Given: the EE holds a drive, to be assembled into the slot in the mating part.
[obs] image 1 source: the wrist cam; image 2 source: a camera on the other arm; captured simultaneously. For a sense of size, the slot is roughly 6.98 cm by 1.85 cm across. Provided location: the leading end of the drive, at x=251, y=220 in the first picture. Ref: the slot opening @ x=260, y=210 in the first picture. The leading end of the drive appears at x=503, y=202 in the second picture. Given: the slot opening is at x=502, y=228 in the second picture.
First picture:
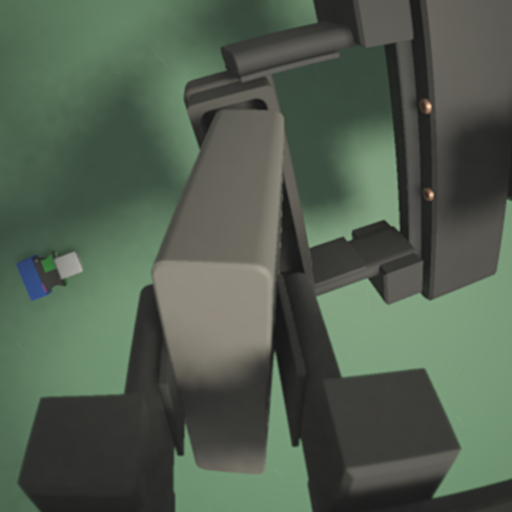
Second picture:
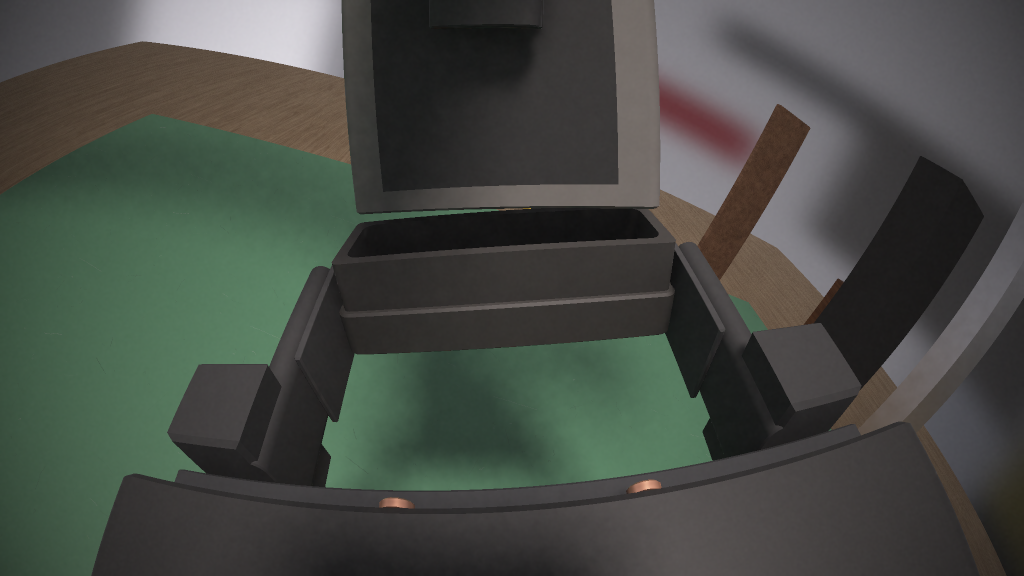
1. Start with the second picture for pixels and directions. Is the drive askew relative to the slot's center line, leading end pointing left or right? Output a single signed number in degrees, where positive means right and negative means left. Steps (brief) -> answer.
Leading end at x=503, y=202
30 mm back along its center line: x=496, y=72
If it were straight, that would be at x=495, y=71
The difference has a component of 1.0 px right
At about 4.64 px/mm, that's 1.0 / 4.64 = 0.2 mm
Its back end leans asin(0.2 / 30) = 0° that way
Final answer: 0
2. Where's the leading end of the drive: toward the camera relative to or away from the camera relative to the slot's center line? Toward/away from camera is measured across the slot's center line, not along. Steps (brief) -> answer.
The second picture: leading end at x=503, y=202, slot at x=502, y=228
The first picture: leading end at x=251, y=220, slot at x=260, y=210
Let g be the gap along the axis, d the offset away from the second picture's camera, and s the offset to the right in the second picture
s ≈ 0.6 mm
In the second picture it looks 6.1 mm out along the axis: 0.92 g + 0.39 d = 6.1
In the first picture it looks -3.4 mm across the axis (right is positive): -1.0 d - 0.03 s = -3.4
Solving: g = 5.2 mm, d = 3.4 mm
Final answer: away
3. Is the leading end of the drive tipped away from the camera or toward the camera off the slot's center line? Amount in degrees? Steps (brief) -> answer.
If it were straight, the drive would be seen about 70° from end-on
It's seen about 81° from end-on
Its back end leans 81 - 70 = 11° away from the camera, so its leading end points toward the camera
Final answer: toward, 11°
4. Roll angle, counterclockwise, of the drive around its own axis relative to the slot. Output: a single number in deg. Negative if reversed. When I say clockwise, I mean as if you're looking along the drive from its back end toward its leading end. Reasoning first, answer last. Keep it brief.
Across its leading end, its midline runs from x=372, y=208 to x=652, y=202
Matched to the slot, that would run from x=360, y=213 to x=645, y=197
So it's rolled about 13° clockwise
Final answer: -13
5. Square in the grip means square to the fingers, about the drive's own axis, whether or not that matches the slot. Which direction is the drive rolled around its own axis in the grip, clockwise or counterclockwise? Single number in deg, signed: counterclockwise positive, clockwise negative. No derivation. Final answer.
0
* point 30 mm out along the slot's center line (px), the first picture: x=273, y=271
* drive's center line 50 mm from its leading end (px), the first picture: x=230, y=352
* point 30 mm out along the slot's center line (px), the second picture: x=493, y=96
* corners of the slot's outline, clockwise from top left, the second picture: x=365, y=225, x=637, y=207, x=662, y=237, x=344, y=258
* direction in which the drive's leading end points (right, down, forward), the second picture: [0.05, 0.94, 0.35]
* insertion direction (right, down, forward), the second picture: [0.05, 0.86, 0.51]
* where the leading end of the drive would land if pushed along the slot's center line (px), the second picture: x=504, y=223
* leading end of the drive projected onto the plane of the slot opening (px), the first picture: x=249, y=211
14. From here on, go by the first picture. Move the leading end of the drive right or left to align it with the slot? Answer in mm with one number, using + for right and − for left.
3.4
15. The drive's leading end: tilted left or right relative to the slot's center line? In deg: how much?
right, 11°
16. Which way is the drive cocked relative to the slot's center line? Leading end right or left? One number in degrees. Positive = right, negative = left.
11
